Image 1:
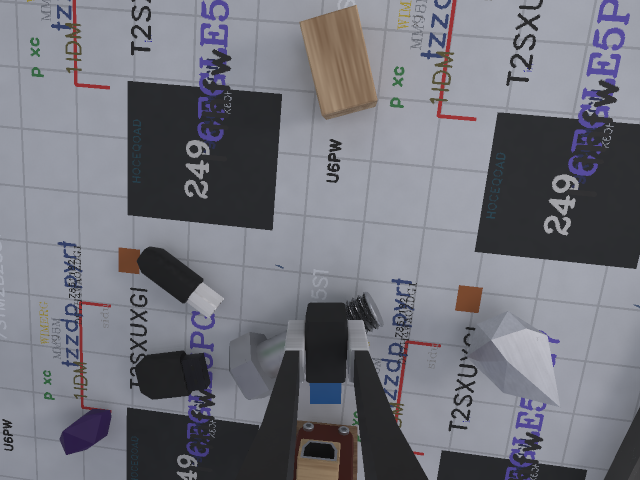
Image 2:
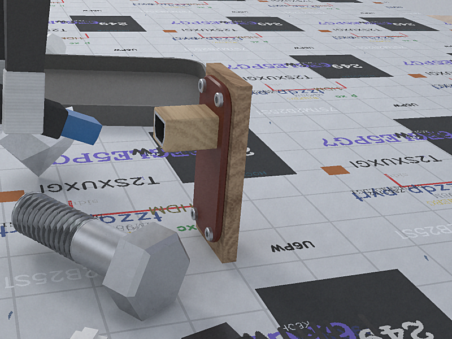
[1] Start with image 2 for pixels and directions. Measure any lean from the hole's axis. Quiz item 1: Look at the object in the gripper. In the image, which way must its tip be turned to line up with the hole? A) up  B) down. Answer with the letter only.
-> A

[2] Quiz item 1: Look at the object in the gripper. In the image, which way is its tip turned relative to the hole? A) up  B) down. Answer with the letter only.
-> B

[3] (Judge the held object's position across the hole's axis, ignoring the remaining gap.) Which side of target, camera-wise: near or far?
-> Far.

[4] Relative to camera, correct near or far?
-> Near

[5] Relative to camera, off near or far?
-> Far

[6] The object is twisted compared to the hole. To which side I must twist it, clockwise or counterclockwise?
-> Clockwise

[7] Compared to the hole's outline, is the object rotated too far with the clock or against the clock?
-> against

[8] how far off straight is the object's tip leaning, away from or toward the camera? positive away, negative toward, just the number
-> +9.2°

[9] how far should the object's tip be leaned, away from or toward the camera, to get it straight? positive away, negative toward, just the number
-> -9.2°

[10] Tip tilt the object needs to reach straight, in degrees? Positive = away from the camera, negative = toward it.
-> -9.2°
